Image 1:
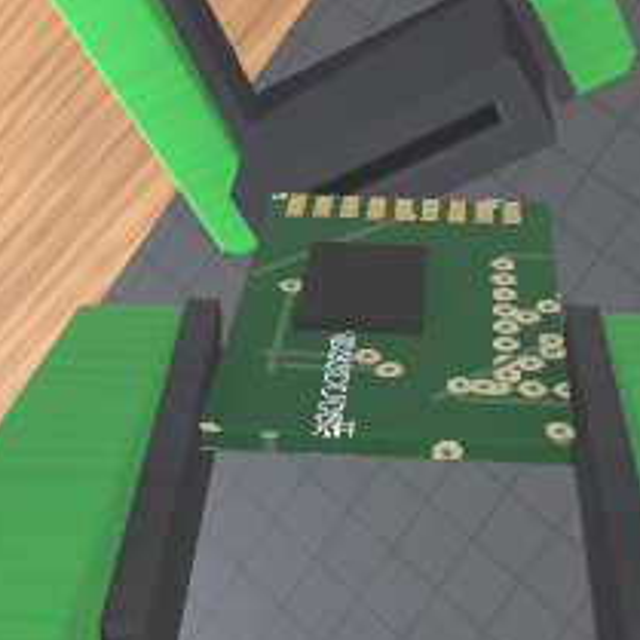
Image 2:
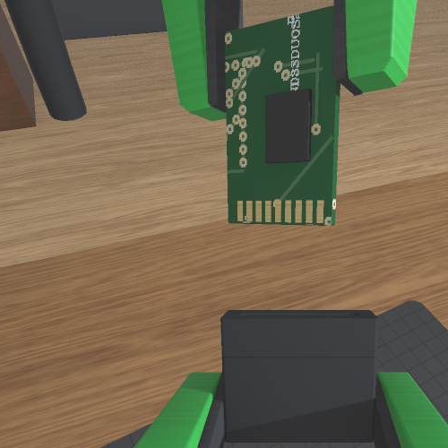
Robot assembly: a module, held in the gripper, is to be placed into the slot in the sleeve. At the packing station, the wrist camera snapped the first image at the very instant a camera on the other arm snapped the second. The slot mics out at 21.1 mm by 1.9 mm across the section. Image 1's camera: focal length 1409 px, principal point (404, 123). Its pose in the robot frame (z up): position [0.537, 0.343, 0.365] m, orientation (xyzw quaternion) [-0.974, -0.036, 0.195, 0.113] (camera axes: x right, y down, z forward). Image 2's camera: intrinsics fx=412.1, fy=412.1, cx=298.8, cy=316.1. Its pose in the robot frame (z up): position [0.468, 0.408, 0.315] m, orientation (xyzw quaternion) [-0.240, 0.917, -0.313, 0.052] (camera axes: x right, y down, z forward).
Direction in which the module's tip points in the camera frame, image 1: [0.05, -0.37, 0.93]
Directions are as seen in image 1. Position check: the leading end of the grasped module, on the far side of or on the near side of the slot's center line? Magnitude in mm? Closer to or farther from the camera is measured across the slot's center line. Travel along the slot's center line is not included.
Near side, 4.5 mm
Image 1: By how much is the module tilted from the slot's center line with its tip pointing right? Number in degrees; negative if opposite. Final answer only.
2
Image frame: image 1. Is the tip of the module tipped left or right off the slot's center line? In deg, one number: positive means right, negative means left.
2
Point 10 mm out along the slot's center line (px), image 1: (388, 219)
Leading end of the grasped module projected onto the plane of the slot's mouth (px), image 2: (279, 317)
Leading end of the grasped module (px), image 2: (278, 224)
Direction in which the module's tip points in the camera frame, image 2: [-0.02, 0.97, 0.22]
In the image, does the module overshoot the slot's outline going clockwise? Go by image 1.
Yes.
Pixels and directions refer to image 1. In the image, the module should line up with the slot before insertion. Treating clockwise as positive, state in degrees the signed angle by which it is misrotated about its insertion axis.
+29°
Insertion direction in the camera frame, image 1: [0.01, -0.39, 0.92]
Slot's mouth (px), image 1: (391, 167)
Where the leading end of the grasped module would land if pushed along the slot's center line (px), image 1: (411, 121)
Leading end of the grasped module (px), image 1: (410, 206)
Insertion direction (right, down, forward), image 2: [0.00, 0.98, 0.19]
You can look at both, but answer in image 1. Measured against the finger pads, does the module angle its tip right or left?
Right
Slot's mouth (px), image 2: (299, 314)
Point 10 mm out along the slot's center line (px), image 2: (299, 260)
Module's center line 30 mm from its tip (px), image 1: (387, 434)
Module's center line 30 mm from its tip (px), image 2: (280, 29)
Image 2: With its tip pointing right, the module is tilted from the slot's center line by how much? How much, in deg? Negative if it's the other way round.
-1
